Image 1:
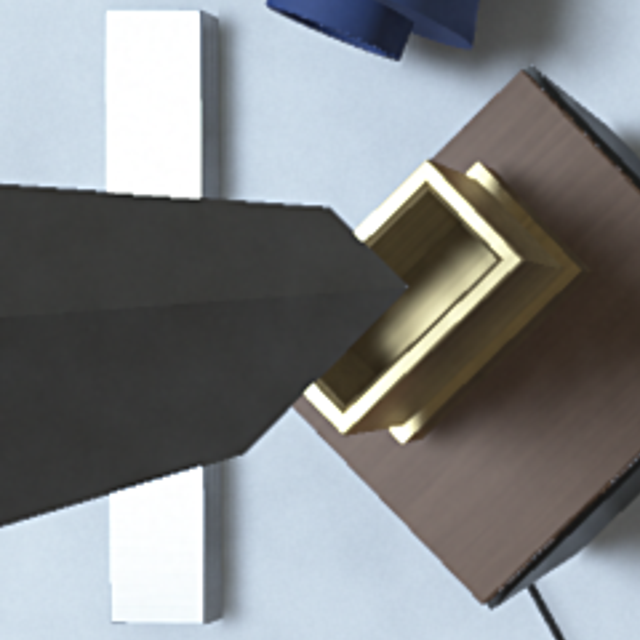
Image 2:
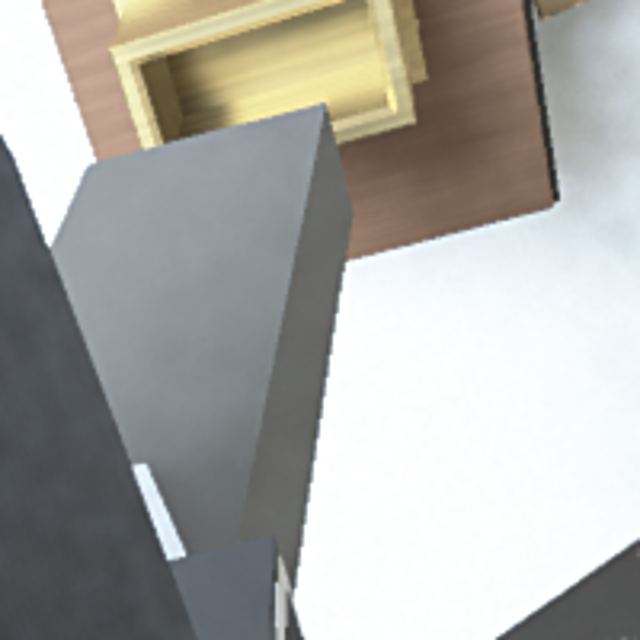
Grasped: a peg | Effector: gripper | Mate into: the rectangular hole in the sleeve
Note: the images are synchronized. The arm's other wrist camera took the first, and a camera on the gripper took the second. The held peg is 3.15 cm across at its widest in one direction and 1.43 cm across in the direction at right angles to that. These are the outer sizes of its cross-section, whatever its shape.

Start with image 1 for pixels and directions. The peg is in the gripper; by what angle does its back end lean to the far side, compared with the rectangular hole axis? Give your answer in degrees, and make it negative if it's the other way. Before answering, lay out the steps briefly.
If it were straight, the peg would be seen about 26° from end-on
It's seen about 28° from end-on
Its back end leans 28 - 26 = 2° to the far side, so its leading end points to the near side
=> 2

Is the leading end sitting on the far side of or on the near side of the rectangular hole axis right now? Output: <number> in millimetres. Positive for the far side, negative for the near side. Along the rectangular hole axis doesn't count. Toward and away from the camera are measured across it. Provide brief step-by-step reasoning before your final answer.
Image 1: leading end at (291, 331), rectangular hole at (384, 297)
Image 2: leading end at (221, 184), rectangular hole at (263, 87)
Let g be the gap along the axis, d the offset away from image 1's camera, and s the offset downward in image 1
s ≈ 5.5 mm
In image 1 it looks 10.9 mm out along the axis: 0.38 g + 0.93 d - 0.03 s = 10.9
In image 2 it looks 11.8 mm out along the axis: 0.31 g - 0.39 d + 0.87 s = 11.8
Solving: g = 24.8 mm, d = 1.8 mm
=> 1.8

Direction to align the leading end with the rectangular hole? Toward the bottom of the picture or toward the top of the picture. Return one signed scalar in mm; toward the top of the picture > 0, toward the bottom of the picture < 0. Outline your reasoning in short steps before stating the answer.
Leading end at (291, 331), rectangular hole at (384, 297)
Gap along the axis ≈ 25.2 mm
Pushed straight in, it lands at (371, 333)
Its miss has a component of 36.7 px toward the bottom of the picture
Scale that way ≈ 6.65 px/mm
Offset = 36.7 / 6.65 = 5.5 mm
=> 5.5
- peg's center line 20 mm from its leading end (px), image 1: (203, 342)
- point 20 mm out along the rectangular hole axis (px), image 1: (324, 291)
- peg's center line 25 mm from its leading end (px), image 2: (193, 278)
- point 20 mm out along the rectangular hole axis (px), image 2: (256, 139)
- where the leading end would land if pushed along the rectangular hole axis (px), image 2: (232, 115)

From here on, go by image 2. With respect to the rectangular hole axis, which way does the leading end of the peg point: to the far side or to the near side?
near side

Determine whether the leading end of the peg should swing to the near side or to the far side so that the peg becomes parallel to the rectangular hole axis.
far side

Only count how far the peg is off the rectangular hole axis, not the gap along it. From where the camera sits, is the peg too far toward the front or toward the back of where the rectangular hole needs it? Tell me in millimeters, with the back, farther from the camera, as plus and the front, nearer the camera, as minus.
+4.4 mm

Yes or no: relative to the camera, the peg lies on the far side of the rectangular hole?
Yes
